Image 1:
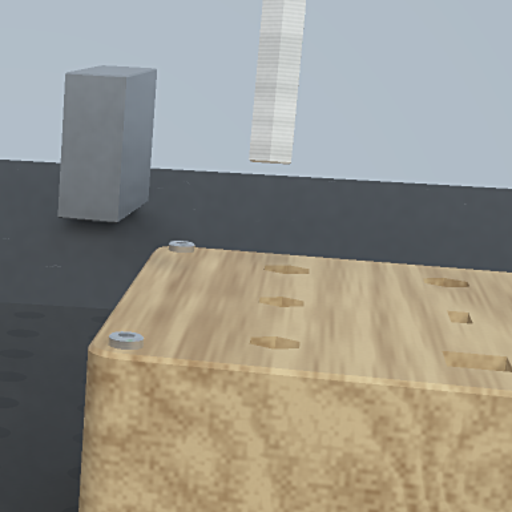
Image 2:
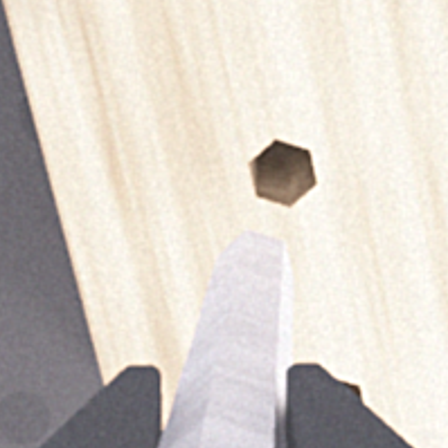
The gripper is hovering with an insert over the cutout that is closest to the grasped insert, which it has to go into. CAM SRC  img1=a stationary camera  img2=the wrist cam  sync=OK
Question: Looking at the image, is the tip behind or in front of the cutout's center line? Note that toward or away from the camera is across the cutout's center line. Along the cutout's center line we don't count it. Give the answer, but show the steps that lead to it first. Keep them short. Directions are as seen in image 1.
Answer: Image 1: tip at (269, 162), cutout at (281, 301)
Image 2: tip at (255, 265), cutout at (283, 173)
Let g be the gap along the axis, d the offset away from image 1's camera, and s the offset to the right in image 1
s ≈ -4.0 mm
In image 1 it looks 22.5 mm out along the axis: 0.98 g + 0.21 d = 22.5
In image 2 it looks 9.0 mm out along the axis: 0.25 g - 0.96 d - 0.14 s = 9.0
Solving: g = 23.5 mm, d = -2.7 mm
Final answer: in front
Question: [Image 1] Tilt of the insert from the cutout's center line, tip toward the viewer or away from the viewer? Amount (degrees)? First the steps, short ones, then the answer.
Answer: If it were straight, the insert would be seen about 83° from end-on
It's seen about 91° from end-on
Its tail end leans 91 - 83 = 8° away from the viewer, so its tip points toward the viewer
Final answer: 8° toward
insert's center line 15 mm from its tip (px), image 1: (278, 70)
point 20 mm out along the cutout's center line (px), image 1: (292, 184)
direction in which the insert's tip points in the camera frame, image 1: [-0.07, 0.99, 0.13]
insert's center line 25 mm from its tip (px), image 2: (246, 322)
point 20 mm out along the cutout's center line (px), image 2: (287, 222)
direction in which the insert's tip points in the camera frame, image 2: [0.06, -0.14, 0.99]
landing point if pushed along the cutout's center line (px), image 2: (254, 202)
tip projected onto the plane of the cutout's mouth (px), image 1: (257, 303)
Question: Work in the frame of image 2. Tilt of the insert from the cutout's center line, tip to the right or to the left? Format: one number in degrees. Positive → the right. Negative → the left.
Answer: 1
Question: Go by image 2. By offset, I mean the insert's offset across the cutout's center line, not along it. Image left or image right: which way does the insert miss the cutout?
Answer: Image left
